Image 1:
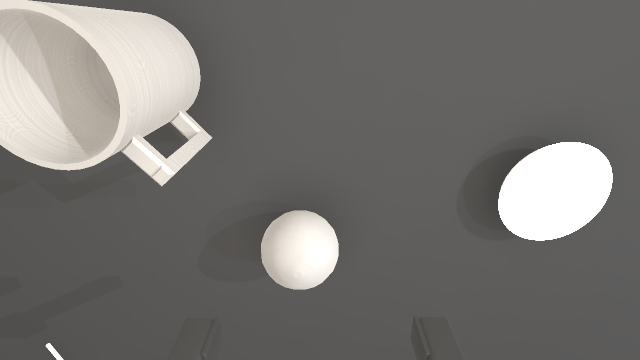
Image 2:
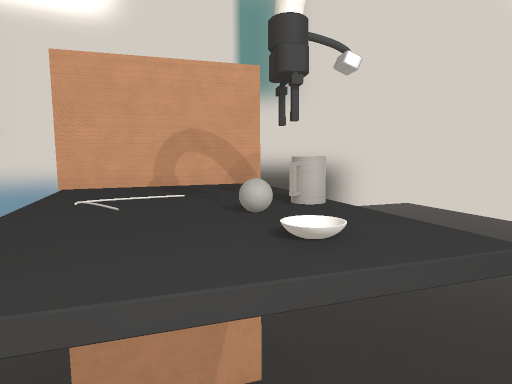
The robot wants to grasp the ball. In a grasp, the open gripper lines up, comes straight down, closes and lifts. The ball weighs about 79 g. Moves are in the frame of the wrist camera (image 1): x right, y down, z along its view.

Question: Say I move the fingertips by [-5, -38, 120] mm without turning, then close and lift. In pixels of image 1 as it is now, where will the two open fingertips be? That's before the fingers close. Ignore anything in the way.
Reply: [261, 206] and [360, 205]

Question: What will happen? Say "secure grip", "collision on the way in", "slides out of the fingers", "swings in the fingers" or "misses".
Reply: misses

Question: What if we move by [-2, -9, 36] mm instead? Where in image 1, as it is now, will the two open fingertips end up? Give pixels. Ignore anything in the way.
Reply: [239, 277] and [388, 276]
